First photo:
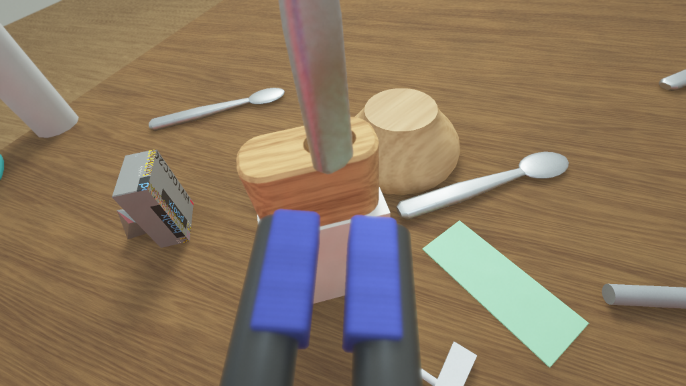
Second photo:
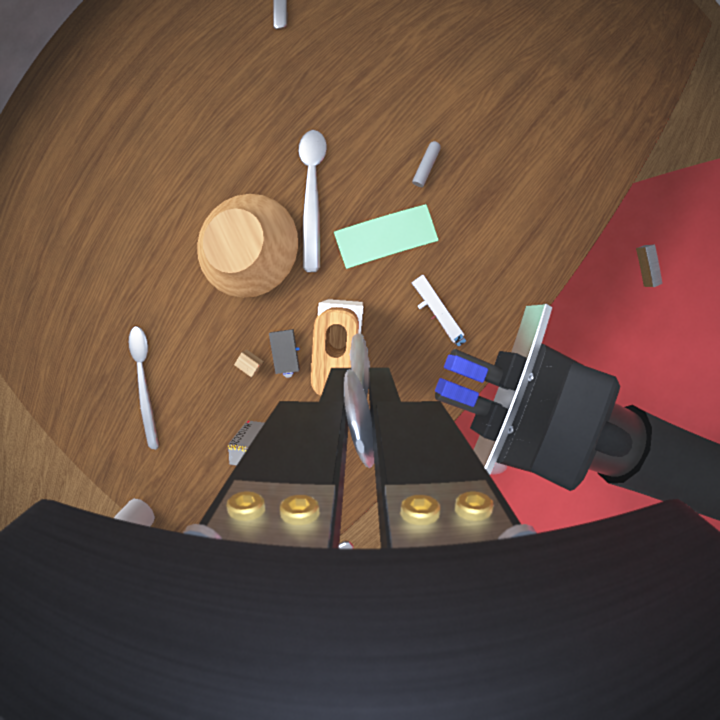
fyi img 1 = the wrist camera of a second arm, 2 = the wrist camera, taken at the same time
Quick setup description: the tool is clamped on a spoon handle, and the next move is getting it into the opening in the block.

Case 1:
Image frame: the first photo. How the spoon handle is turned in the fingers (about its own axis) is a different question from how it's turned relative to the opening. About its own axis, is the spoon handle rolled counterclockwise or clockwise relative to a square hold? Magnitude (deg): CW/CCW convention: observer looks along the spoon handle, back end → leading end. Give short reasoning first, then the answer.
Across its leading end, its midline runs from (323, 172) to (345, 160)
Square in the fingers, that would run from (322, 170) to (346, 163)
So it's rolled about 15° counterclockwise
=> counterclockwise, 15°
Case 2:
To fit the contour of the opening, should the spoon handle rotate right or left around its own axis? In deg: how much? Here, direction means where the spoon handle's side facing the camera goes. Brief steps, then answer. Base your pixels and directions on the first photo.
Across its leading end, its midline runs from (323, 172) to (345, 160)
Matched to the opening, that would run from (321, 169) to (347, 163)
So it's rolled about 20° right
=> left, 20°
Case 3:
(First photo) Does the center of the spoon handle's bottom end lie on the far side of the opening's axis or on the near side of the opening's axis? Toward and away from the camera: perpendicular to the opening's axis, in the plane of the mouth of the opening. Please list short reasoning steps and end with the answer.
Leading end at (334, 166), opening at (329, 140)
Gap along the axis ≈ 0.1 mm
Pushed straight in, it lands at (334, 166)
Its miss has a component of 26.7 px to the near side
Scale that way ≈ 1.67 px/mm
Offset = 26.7 / 1.67 = 16.0 mm
=> near side
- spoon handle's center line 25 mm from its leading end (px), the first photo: (326, 112)
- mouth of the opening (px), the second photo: (335, 341)
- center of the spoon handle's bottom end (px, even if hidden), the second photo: (360, 345)
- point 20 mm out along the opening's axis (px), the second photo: (333, 346)
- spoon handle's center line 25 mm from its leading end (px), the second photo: (360, 352)
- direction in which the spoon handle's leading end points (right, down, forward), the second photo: [0.00, -0.21, 0.98]
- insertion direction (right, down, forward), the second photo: [0.00, -0.21, 0.98]
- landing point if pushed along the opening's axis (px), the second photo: (360, 345)
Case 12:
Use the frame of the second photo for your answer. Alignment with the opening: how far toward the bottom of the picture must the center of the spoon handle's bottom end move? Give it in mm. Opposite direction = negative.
-2.7
